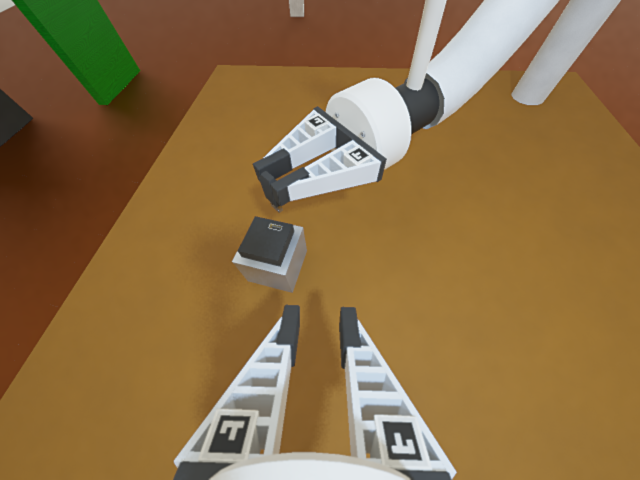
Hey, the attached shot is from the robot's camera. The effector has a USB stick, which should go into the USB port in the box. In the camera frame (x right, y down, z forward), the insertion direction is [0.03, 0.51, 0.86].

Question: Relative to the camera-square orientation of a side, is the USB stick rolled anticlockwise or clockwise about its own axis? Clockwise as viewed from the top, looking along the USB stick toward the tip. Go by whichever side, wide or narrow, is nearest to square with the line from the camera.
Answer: Anticlockwise

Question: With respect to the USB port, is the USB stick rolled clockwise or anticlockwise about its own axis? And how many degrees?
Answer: Clockwise, 30°

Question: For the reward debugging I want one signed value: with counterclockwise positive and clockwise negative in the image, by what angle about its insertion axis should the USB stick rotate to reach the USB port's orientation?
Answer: 30°

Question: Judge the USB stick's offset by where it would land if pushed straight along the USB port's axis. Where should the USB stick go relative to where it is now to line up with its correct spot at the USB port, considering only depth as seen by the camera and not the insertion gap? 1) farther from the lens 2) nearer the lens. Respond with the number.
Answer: 2

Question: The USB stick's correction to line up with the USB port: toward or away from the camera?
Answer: Toward

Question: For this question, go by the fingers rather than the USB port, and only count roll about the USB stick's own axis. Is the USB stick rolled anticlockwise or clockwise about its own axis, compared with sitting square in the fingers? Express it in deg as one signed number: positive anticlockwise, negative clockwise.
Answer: +8
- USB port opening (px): [275, 227]
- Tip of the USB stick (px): [277, 208]
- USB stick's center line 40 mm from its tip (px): [267, 176]
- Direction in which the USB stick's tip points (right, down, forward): [0.03, 0.51, 0.86]
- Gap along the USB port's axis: 23.7 mm
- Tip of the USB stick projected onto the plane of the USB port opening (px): [281, 222]
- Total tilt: 0°
